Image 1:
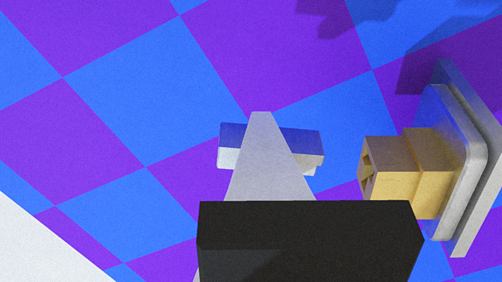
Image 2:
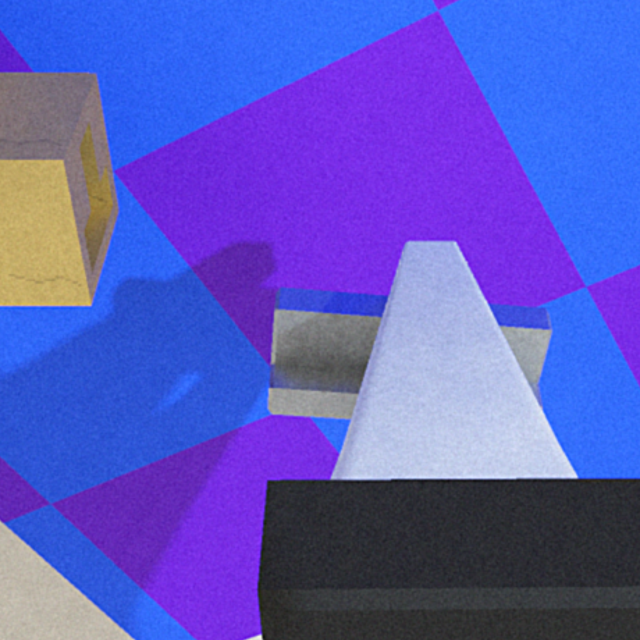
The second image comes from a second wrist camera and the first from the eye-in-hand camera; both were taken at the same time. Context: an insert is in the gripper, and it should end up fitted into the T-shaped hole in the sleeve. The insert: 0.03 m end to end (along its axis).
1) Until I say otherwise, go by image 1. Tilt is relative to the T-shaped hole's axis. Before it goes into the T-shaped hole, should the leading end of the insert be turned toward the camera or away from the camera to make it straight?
toward
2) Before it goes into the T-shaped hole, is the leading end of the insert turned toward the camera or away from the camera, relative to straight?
away
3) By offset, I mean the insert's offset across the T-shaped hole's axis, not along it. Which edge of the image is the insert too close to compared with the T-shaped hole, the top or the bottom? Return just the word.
top
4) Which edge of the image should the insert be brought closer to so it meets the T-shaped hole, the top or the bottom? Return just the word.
bottom
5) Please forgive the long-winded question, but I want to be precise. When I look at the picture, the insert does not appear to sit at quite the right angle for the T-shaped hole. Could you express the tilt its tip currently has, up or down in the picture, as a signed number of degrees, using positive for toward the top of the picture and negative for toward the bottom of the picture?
-5°
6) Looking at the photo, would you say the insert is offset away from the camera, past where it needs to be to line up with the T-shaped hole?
No
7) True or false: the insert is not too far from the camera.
True
